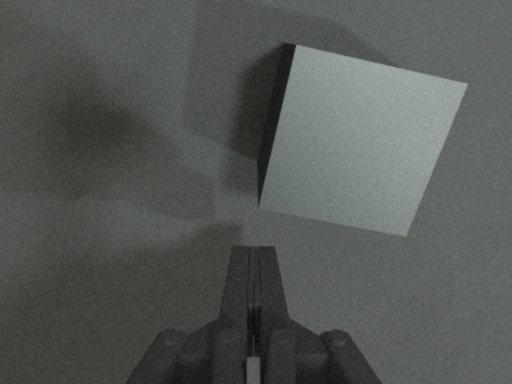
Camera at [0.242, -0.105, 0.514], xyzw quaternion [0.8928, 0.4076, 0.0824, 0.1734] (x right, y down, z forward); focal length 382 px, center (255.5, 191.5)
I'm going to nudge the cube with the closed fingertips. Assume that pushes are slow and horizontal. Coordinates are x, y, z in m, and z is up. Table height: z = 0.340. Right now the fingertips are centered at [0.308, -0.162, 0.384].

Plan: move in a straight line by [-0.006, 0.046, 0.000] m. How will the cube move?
It slides, and turns counterclockwise by about 10° (seen from above).
